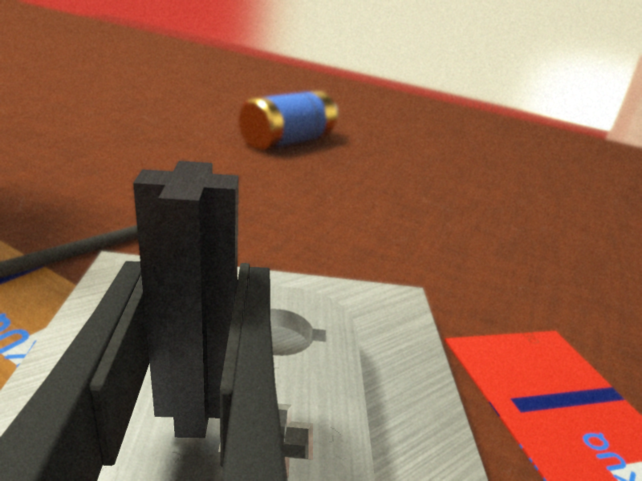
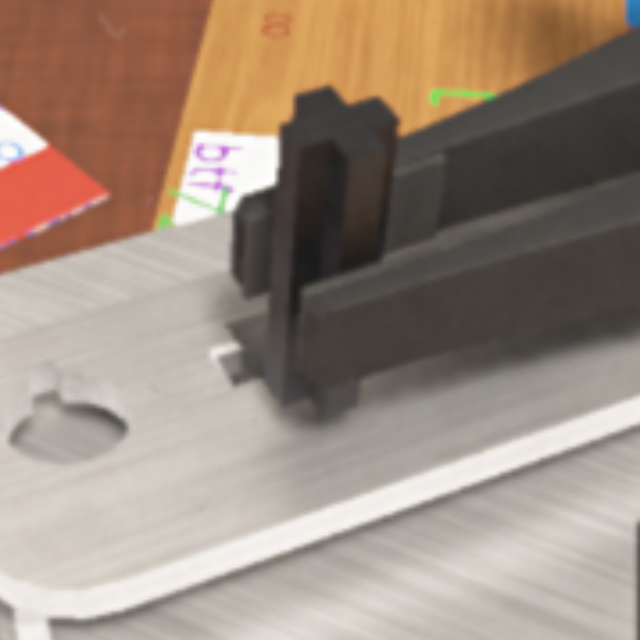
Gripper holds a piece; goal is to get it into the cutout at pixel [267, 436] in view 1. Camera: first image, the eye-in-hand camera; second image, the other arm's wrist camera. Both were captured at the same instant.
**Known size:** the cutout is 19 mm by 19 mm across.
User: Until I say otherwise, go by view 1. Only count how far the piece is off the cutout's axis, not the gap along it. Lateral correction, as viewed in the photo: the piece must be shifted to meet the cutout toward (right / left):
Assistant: Right
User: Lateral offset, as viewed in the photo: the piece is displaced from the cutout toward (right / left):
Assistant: Left
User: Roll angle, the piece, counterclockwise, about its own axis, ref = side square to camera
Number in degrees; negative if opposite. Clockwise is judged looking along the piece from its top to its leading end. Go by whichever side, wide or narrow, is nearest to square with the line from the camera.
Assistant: -10
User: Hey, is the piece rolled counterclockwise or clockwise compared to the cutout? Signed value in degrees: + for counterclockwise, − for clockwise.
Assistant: 2
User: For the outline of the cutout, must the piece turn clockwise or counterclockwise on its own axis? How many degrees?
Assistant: 2° clockwise
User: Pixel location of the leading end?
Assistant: [196, 406]
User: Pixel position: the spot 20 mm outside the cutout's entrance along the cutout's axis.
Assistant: [276, 370]
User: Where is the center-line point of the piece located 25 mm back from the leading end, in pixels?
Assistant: [193, 315]
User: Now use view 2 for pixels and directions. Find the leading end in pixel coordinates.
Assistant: [316, 379]
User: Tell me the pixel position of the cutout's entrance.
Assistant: [274, 351]
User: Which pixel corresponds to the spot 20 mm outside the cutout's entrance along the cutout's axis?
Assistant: [275, 264]
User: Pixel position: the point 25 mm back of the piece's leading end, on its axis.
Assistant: [326, 269]
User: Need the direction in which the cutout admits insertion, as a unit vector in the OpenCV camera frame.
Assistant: [-0.02, 0.72, 0.70]
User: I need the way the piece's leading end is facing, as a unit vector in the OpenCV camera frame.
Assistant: [-0.05, 0.69, 0.73]
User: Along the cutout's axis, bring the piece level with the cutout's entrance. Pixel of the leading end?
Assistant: [315, 411]
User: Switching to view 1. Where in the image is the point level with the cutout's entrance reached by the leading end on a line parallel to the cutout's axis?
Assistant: [195, 430]
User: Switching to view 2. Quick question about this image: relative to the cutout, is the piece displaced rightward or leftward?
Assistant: It's displaced rightward.
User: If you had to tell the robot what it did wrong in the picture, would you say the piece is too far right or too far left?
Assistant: I'd say it's too far right.
